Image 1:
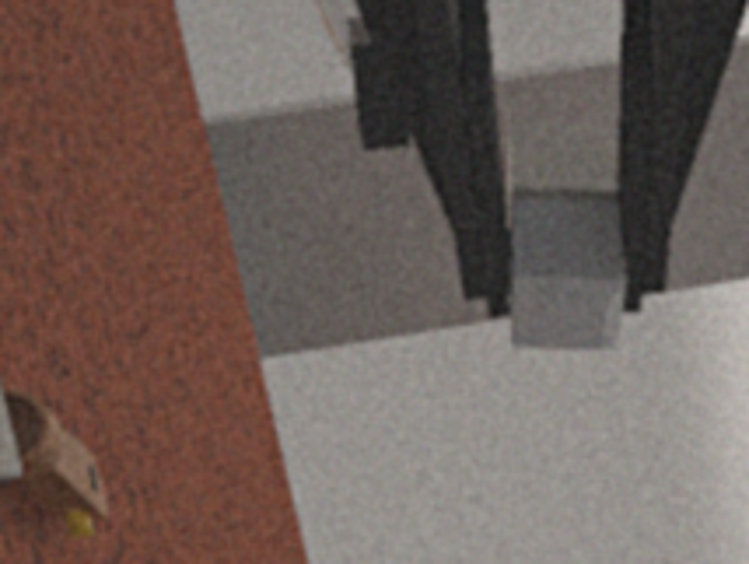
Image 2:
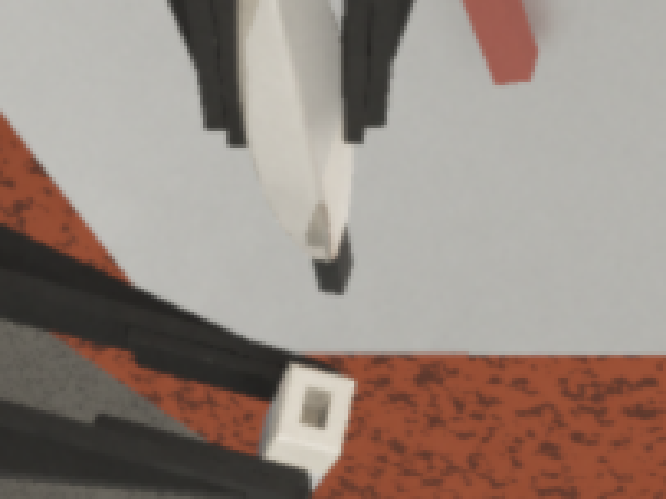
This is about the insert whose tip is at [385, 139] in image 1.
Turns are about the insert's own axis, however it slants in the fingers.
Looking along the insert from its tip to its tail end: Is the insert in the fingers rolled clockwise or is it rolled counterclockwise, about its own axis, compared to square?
counterclockwise

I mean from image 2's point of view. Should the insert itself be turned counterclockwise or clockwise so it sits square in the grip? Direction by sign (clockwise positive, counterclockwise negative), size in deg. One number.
-17

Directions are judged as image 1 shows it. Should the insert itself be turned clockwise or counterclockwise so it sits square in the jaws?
clockwise

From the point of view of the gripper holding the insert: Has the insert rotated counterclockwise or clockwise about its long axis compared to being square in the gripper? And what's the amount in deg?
clockwise, 17 degrees
